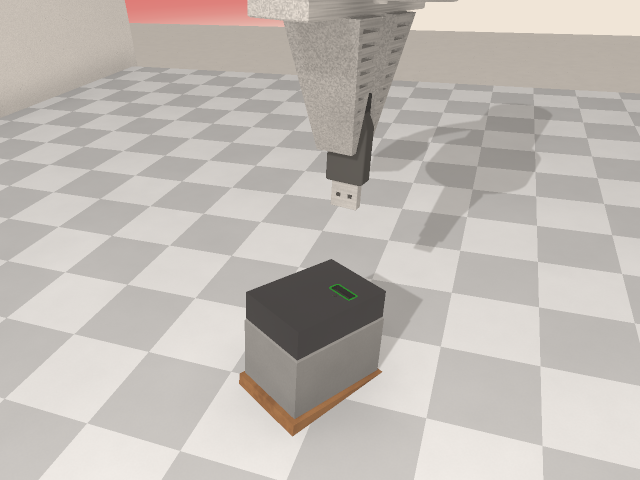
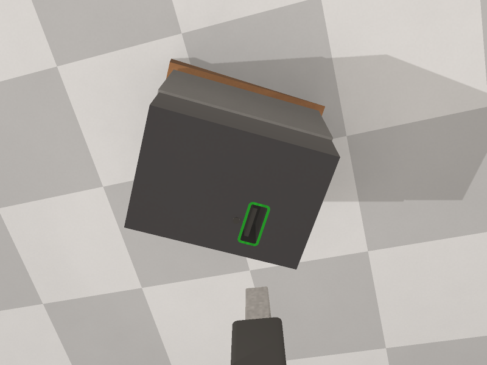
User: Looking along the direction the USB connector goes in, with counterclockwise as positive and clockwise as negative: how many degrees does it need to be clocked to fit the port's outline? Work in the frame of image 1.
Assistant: -22°
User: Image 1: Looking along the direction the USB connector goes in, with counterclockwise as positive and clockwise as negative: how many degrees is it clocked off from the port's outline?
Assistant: 22°
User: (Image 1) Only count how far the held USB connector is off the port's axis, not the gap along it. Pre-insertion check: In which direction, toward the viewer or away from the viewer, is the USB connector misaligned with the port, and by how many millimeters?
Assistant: Away from the viewer, 2.0 mm
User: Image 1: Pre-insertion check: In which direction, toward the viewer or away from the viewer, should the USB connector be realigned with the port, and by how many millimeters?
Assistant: Toward the viewer, 2.0 mm
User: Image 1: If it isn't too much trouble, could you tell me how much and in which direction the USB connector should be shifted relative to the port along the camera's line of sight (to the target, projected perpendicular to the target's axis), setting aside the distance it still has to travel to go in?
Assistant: 2.0 mm toward the camera
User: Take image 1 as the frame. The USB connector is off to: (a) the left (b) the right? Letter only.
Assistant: a
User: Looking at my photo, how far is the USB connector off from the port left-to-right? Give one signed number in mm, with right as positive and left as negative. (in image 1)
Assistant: -2.3 mm
